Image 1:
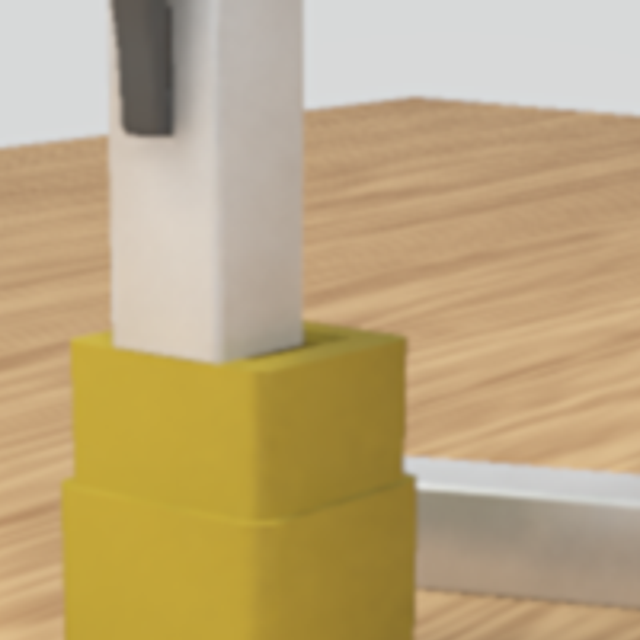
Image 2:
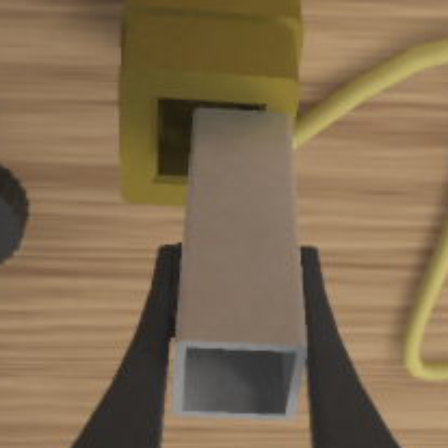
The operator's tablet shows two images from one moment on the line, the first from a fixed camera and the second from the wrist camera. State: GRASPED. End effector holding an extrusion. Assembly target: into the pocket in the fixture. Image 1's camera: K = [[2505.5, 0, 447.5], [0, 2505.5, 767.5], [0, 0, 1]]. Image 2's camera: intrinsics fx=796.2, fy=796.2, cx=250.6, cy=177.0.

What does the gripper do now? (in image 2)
Move the extrusion 7 mm left. Then slide it straight in.
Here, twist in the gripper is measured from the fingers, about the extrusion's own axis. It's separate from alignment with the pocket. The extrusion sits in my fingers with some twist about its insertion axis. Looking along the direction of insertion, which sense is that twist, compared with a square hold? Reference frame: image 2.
Clockwise
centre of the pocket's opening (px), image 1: (240, 338)
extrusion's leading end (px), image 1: (208, 344)
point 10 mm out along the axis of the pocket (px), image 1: (240, 269)
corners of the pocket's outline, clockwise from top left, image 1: (139, 339), (230, 320), (340, 337), (251, 357)
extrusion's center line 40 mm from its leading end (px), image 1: (206, 54)
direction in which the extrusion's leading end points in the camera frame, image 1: [-0.02, 0.94, 0.34]
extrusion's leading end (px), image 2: (239, 148)
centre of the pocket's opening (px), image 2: (205, 145)
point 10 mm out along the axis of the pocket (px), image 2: (203, 176)
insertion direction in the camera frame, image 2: [-0.01, -0.65, 0.76]
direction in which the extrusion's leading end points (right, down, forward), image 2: [-0.01, -0.65, 0.76]
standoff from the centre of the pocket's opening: 0 mm
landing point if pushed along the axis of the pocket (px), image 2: (239, 147)
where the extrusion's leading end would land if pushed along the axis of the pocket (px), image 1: (208, 345)
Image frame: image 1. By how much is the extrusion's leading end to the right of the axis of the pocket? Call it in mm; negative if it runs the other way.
-5
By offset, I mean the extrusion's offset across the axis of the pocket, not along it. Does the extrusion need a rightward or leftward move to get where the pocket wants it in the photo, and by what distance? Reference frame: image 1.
Rightward, 5 mm
